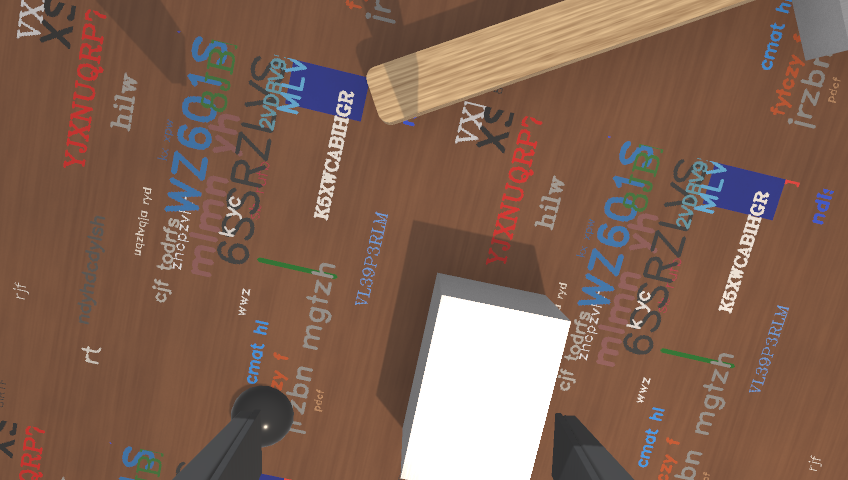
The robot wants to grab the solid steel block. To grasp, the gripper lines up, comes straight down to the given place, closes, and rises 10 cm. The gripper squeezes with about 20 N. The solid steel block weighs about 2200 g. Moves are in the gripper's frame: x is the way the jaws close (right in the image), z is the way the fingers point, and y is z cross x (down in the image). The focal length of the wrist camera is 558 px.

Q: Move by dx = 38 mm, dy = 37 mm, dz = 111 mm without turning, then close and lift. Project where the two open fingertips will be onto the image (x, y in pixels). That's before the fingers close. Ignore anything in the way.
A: (411, 396) and (571, 398)

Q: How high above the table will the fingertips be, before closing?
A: 52 mm

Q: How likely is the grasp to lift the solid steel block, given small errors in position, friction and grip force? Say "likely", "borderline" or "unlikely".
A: unlikely
